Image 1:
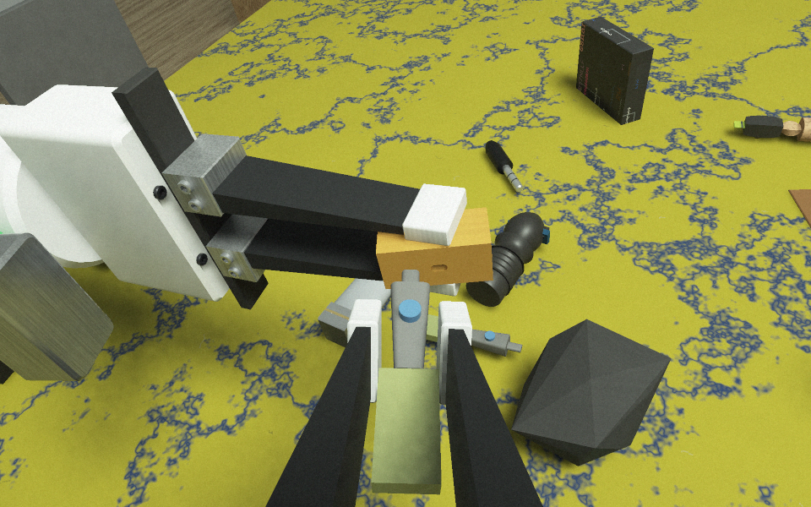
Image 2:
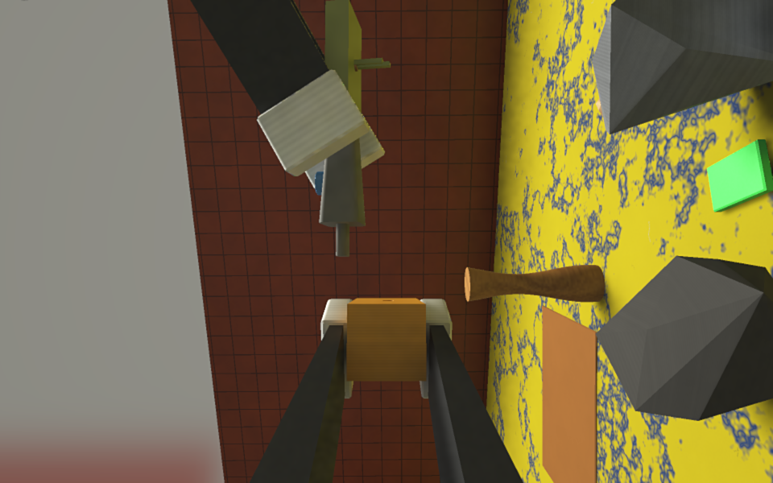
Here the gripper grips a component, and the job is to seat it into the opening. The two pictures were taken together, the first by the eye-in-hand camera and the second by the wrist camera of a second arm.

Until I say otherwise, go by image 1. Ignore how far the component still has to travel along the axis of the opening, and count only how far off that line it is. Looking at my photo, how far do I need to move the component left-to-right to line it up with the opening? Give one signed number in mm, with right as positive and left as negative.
+8 mm
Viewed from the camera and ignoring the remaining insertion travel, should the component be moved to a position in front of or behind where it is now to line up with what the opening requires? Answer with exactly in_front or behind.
behind
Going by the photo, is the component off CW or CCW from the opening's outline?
It's off 9° CW.
